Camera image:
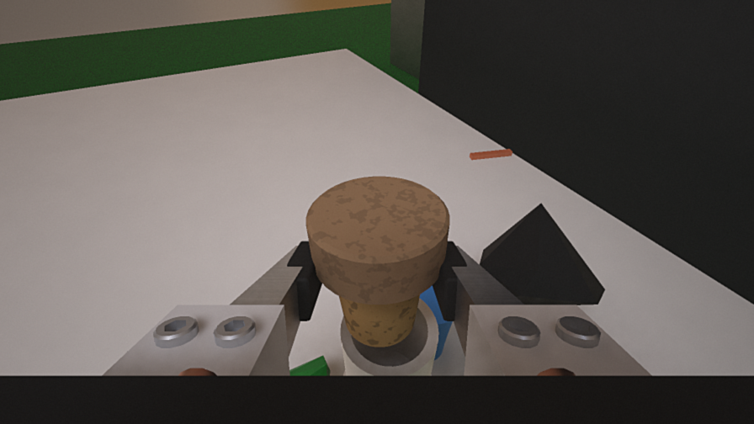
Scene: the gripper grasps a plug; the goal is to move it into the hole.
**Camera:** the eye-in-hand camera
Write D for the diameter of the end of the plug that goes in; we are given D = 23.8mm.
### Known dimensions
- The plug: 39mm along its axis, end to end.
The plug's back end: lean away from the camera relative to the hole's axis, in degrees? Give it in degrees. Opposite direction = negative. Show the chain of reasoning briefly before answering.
Lower end at [379, 315]
30 mm back along its center line: [378, 239]
If it were straight, that would be at [379, 246]
The difference has a component of 7.6 px farther from the camera
At about 2.95 px/mm, that's 7.6 / 2.95 = 2.6 mm
Its back end leans asin(2.6 / 30) = 5° that way, so its lower end points closer to the camera
=> 5
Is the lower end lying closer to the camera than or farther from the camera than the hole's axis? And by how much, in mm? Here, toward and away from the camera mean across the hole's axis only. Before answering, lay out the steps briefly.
Lower end at [379, 315], hole at [389, 328]
Gap along the axis ≈ 7.1 mm
Pushed straight in, it lands at [379, 328]
Its miss has a component of 0.5 px closer to the camera
Scale that way ≈ 2.91 px/mm
Offset = 0.5 / 2.91 = 0.2 mm
=> Closer, 0.2 mm
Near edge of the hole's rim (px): [389, 366]
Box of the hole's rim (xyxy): [350, 295, 427, 366]
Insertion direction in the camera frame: [0.01, 0.76, 0.65]
